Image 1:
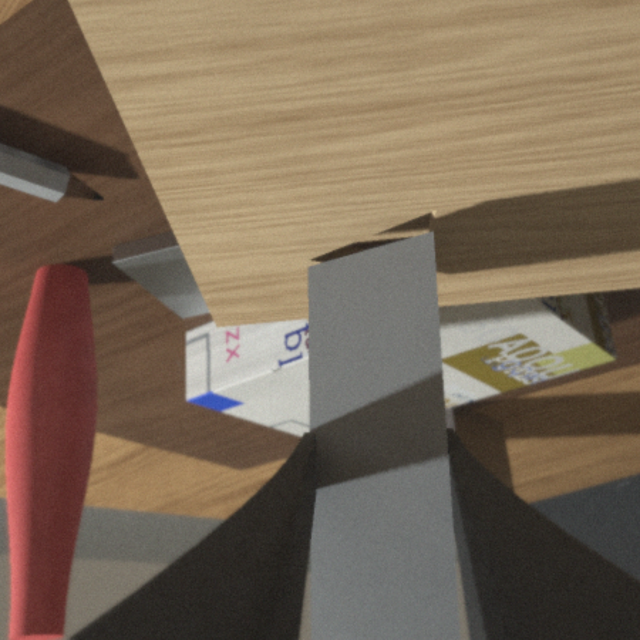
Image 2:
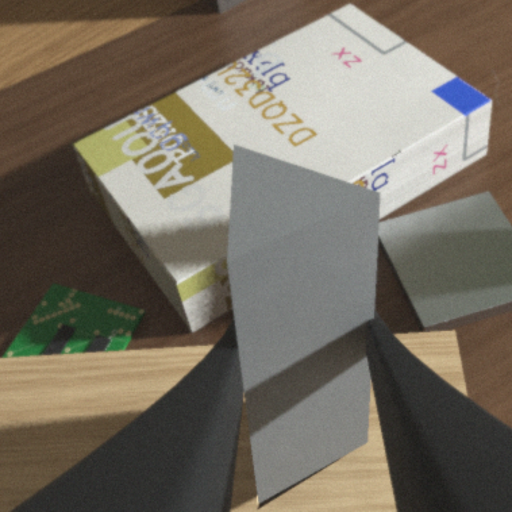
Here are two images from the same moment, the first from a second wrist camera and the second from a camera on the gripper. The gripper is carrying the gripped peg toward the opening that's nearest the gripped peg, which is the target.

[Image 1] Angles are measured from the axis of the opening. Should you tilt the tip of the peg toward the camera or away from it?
away

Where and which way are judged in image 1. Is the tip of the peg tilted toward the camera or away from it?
toward

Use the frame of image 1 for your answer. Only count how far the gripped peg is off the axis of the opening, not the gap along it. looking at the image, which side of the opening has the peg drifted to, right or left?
left

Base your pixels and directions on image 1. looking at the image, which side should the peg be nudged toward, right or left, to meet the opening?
right

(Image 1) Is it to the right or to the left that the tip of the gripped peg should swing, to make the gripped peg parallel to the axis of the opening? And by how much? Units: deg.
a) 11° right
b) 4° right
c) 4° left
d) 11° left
c
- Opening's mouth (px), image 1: [391, 252]
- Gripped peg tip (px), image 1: [388, 263]
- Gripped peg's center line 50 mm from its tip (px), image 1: [400, 518]
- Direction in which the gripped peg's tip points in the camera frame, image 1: [-0.01, -0.93, 0.36]
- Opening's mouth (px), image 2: [293, 446]
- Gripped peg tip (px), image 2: [295, 443]
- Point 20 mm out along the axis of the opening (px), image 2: [284, 403]
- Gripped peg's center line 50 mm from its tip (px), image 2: [286, 300]
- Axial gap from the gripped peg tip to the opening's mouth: 0.003 m
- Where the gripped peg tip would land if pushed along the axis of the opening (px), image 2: [296, 449]
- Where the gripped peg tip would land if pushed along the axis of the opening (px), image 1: [387, 250]

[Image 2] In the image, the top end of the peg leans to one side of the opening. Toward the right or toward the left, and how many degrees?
Toward the right, 4°

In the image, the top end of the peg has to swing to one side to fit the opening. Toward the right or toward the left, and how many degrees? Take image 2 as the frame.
Toward the left, 4°
